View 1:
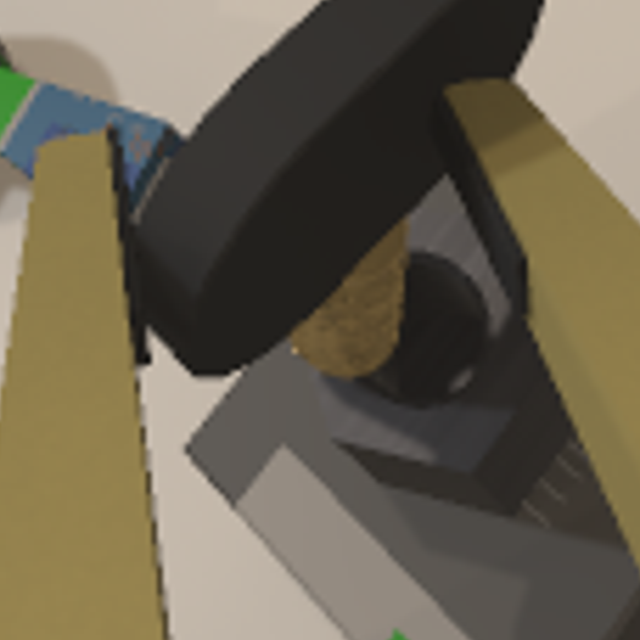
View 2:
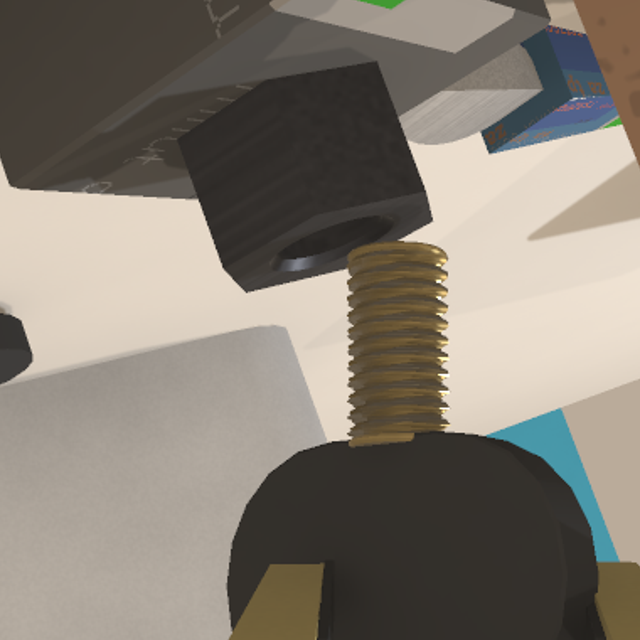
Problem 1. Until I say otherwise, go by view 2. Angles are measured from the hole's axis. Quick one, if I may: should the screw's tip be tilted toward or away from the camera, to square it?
Toward
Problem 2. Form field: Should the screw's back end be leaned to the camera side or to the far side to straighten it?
The back end should be leaned 2° to the far side.
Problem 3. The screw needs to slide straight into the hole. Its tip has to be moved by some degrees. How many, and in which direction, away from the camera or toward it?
2 degrees, toward the camera.
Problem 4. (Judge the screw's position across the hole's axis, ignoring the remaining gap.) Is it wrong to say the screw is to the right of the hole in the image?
No
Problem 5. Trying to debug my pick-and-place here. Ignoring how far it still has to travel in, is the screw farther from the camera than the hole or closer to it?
Farther
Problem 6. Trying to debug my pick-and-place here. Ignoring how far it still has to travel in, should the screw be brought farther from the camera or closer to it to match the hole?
Closer
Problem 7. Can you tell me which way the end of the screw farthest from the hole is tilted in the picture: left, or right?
Left
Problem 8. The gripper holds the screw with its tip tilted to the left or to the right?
The tip is tilted to the right.
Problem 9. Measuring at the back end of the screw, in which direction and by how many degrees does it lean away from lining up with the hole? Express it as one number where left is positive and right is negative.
+19°
